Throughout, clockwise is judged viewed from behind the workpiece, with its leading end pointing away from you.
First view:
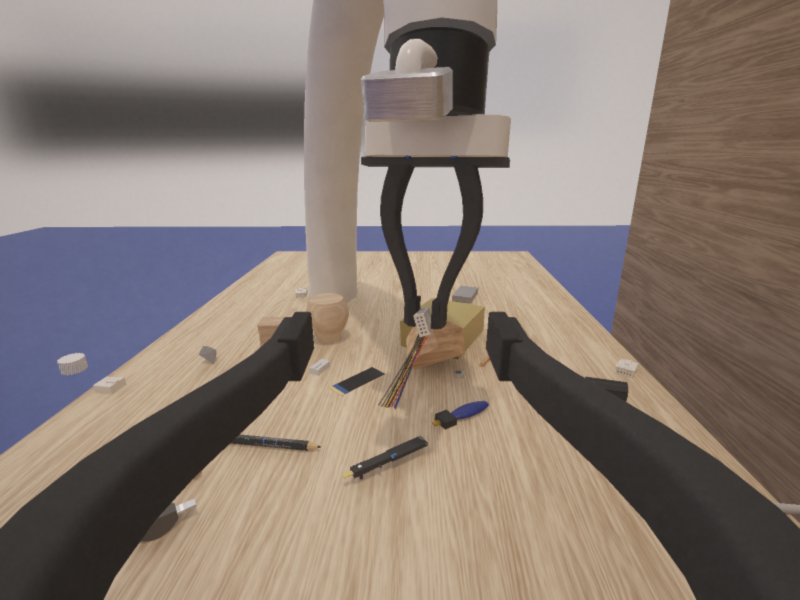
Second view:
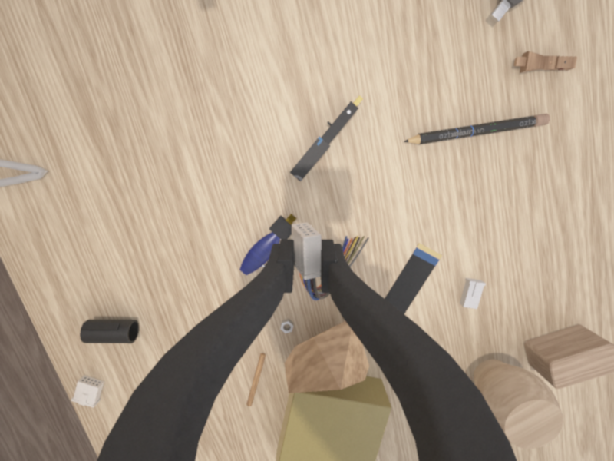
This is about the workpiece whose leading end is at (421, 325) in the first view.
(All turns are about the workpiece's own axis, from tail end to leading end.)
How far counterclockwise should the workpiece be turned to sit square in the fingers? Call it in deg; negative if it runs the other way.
20
